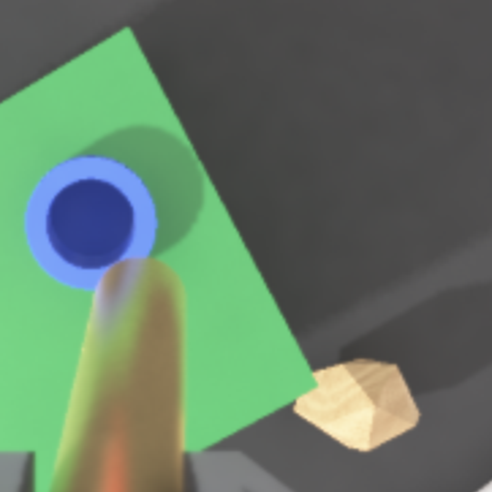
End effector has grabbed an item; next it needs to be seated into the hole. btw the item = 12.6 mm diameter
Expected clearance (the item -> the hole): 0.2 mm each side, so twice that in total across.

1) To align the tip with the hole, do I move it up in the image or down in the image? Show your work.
Tip at [140, 301], hole at [90, 224]
Gap along the axis ≈ 12.2 mm
Pushed straight in, it lands at [138, 287]
Its miss has a component of 62.5 px down in the image
Scale that way ≈ 6.91 px/mm
Offset = 62.5 / 6.91 = 9.0 mm
Answer: Up
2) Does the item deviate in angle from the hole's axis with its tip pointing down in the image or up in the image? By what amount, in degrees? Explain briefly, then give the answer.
Tip at [140, 301]
50 mm back along its center line: [120, 467]
If it were straight, that would be at [154, 389]
The difference has a component of 79.6 px down in the image
At about 9.95 px/mm, that's 79.6 / 9.95 = 8.0 mm
Its back end leans asin(8.0 / 50) = 9° that way, so its tip points up in the image
Answer: Up, 9°
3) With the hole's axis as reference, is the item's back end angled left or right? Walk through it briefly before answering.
Tip at [140, 301]
50 mm back along its center line: [120, 467]
If it were straight, that would be at [154, 389]
The difference has a component of 32.4 px left
At about 10.34 px/mm, that's 32.4 / 10.34 = 3.1 mm
Its back end leans asin(3.1 / 50) = 4° that way, so its tip points right
Answer: Left
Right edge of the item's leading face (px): [186, 302]
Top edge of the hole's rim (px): [90, 178]
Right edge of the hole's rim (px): [135, 224]
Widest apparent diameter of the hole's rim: 91 px
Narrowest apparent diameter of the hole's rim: 89 px
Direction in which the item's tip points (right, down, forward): [0.06, -0.44, 0.90]
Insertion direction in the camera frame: [0.00, -0.29, 0.96]
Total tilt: 10°
